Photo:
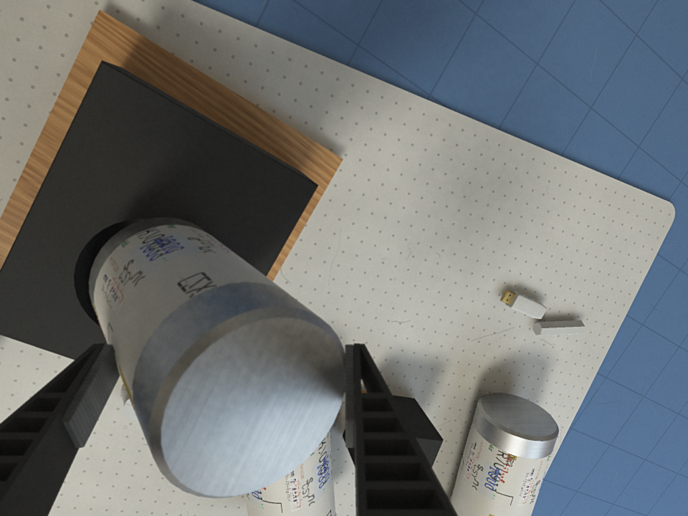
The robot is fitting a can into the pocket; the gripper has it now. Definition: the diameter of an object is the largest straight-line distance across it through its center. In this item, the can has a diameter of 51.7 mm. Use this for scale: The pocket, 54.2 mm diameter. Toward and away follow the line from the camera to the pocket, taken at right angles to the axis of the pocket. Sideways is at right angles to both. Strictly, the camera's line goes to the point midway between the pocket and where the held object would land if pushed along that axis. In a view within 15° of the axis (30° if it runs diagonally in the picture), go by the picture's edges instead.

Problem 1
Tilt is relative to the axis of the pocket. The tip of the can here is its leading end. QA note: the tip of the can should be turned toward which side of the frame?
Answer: Right

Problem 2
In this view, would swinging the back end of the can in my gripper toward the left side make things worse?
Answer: No

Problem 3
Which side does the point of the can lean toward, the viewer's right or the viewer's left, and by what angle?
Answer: The viewer's left, 18°

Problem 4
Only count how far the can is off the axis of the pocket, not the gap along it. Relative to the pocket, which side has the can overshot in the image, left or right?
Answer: Right

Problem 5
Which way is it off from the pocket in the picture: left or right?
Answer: Right

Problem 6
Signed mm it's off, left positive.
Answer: -5.1 mm

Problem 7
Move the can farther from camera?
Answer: Yes
